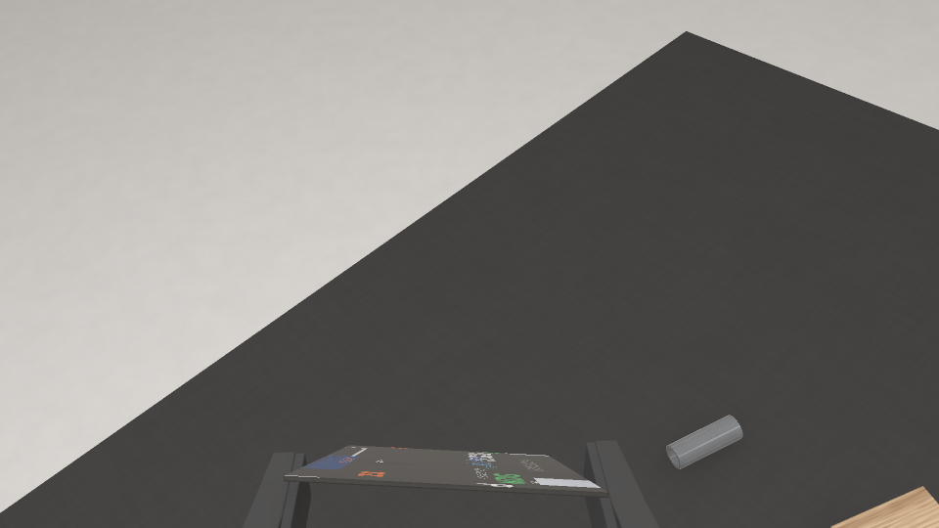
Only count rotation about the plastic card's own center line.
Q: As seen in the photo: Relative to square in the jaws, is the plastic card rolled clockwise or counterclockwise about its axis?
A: Clockwise
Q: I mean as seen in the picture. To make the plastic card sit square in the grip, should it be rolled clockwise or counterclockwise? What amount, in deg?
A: Counterclockwise, 5 degrees
